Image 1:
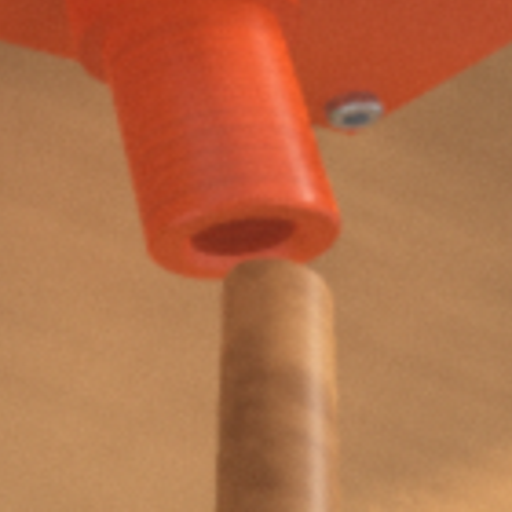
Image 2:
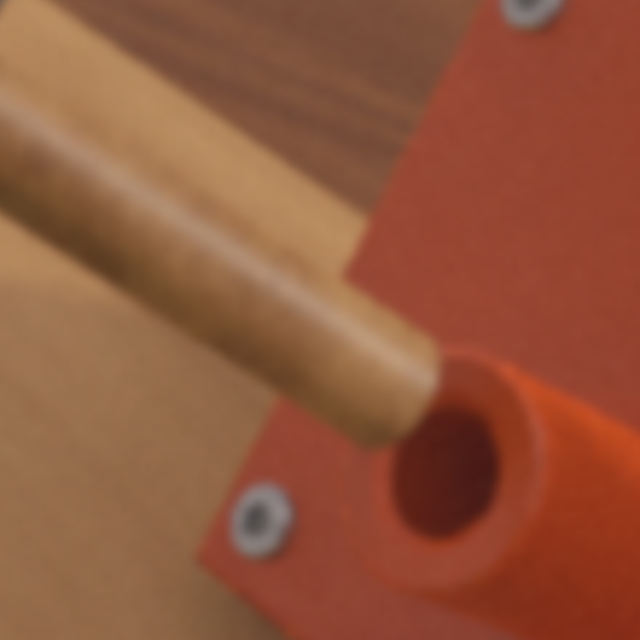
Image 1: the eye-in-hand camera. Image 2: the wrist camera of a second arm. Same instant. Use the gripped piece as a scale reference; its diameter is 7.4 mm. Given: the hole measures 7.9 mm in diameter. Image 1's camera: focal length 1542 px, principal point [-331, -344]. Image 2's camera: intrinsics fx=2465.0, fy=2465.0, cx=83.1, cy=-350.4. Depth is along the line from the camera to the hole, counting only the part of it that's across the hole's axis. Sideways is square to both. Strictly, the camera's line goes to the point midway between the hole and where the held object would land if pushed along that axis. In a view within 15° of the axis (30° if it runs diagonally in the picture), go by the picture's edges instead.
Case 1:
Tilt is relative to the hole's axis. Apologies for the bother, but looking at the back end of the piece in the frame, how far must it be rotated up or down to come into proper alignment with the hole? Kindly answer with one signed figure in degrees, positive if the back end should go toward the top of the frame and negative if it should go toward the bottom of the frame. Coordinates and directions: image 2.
-6.9°
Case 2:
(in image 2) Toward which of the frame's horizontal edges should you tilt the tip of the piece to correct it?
Toward the top edge
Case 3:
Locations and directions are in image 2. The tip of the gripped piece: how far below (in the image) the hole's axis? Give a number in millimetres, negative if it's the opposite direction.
-2.9
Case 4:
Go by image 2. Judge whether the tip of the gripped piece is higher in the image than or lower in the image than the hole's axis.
higher
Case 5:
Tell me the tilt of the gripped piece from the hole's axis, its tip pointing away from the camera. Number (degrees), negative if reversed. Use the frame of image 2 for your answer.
-23.3
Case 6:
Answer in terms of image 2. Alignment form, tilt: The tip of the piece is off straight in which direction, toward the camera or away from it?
The tip is off straight by 23.3° toward the camera.
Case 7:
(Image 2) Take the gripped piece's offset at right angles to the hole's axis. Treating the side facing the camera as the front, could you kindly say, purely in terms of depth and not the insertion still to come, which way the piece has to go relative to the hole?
Toward the front
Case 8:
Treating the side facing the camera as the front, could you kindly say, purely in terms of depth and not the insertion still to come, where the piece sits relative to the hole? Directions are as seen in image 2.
Behind it
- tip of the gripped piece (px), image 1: [276, 293]
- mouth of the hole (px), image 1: [244, 244]
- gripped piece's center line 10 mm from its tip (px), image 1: [276, 416]
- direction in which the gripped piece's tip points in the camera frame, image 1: [0.32, -0.48, 0.81]
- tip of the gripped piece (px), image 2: [396, 393]
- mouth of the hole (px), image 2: [436, 468]
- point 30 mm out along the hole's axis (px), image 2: [109, 318]
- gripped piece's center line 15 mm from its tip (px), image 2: [194, 262]
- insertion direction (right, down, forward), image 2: [0.65, 0.46, 0.60]
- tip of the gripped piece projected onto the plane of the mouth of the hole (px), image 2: [444, 416]
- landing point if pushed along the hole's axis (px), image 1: [257, 226]
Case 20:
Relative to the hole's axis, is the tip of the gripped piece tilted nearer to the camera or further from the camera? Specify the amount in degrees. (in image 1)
21.0 degrees further
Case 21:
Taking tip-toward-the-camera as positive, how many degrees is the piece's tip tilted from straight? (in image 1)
-21.0 degrees
